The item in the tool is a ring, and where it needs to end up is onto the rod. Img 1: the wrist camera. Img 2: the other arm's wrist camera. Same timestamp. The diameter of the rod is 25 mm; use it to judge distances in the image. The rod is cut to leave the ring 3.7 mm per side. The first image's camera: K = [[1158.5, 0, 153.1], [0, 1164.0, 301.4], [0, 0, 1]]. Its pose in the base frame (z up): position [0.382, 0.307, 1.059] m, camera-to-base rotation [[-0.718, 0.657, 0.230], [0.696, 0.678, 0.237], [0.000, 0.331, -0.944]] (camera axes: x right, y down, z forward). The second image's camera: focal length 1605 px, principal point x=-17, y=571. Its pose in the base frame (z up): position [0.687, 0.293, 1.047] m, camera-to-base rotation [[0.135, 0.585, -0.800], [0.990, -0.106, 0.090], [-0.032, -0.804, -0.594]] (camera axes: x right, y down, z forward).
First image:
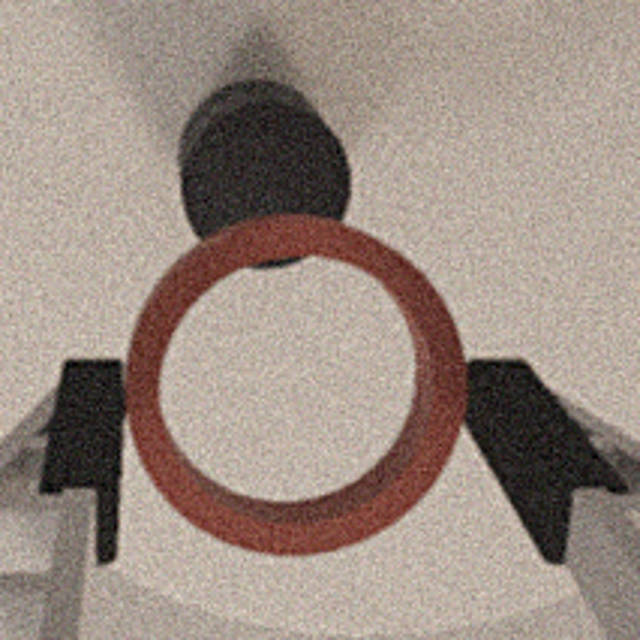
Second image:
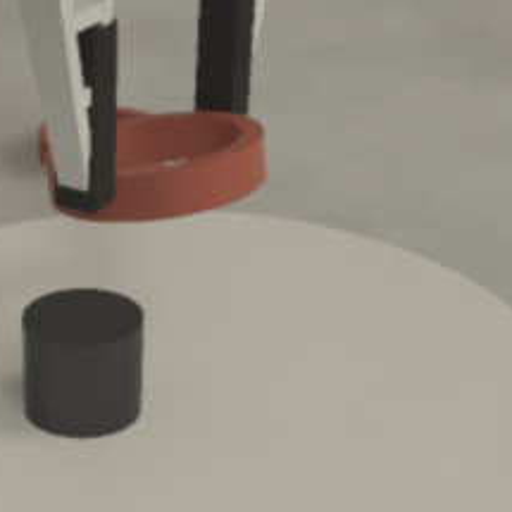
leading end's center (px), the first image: x=286, y=376
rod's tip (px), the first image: x=266, y=188
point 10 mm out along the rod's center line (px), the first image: x=273, y=205
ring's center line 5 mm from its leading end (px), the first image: x=292, y=386
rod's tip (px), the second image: x=83, y=315
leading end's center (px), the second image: x=157, y=187
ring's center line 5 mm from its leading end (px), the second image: x=154, y=161
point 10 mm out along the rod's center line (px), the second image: x=83, y=270
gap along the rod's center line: 0.031 m
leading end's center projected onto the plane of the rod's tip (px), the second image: x=152, y=336
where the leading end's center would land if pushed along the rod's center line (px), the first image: x=264, y=294
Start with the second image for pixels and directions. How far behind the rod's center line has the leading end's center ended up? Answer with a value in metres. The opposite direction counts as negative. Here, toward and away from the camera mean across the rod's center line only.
-0.008
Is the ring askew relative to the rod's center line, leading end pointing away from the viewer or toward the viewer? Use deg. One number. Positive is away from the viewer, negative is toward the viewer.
-6.5
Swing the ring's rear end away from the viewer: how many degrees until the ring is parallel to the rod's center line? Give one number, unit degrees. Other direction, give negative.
-6.5
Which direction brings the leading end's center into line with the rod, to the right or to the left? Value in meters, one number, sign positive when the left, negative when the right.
0.014
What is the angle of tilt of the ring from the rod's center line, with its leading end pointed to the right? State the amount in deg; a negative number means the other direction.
7.3
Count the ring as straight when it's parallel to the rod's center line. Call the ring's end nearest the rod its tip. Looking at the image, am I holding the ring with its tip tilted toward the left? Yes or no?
No
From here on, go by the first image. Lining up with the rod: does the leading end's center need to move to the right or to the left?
right
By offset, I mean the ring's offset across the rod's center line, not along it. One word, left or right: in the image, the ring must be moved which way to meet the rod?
right
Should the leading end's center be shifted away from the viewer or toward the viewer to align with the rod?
toward
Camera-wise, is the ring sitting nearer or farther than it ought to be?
farther
